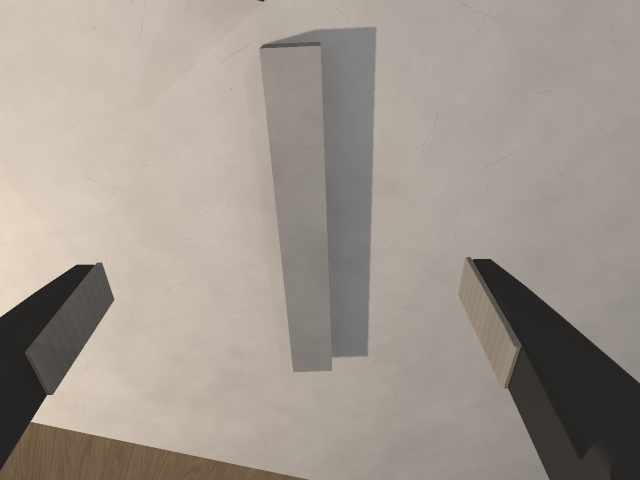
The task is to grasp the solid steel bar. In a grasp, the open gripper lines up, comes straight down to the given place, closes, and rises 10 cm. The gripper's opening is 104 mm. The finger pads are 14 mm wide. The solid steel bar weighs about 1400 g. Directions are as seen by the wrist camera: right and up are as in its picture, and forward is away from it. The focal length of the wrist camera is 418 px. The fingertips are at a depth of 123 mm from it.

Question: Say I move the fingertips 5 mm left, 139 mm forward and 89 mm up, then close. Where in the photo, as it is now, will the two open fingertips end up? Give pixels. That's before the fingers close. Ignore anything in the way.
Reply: (213, 116) and (379, 114)

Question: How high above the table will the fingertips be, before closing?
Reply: 5 mm

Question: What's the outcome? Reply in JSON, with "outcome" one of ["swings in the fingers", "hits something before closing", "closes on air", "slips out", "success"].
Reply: {"outcome": "swings in the fingers"}
